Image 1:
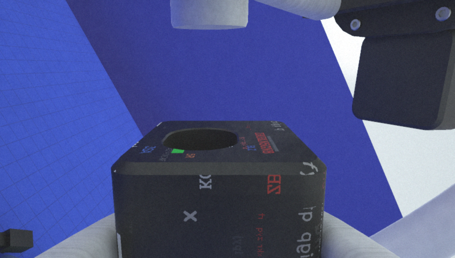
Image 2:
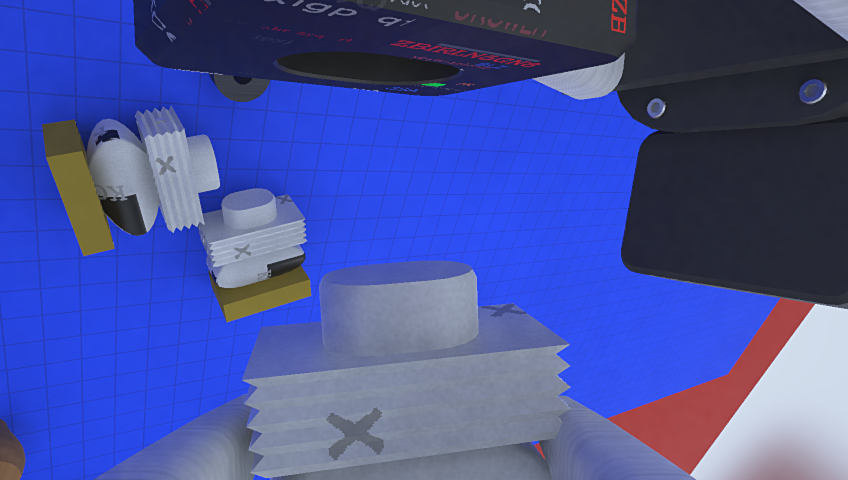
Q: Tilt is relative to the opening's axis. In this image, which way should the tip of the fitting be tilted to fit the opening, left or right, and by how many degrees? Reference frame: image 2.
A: Right, 3 degrees
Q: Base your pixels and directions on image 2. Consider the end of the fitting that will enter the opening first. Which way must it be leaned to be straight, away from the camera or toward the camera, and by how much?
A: Away from the camera, 2°
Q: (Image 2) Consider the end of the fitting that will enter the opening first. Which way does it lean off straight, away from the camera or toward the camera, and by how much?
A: Toward the camera, 2°
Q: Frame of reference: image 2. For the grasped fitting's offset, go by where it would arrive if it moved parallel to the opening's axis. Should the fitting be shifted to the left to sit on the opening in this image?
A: Yes
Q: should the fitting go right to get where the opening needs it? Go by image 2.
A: no
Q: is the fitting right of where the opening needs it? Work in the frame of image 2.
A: yes
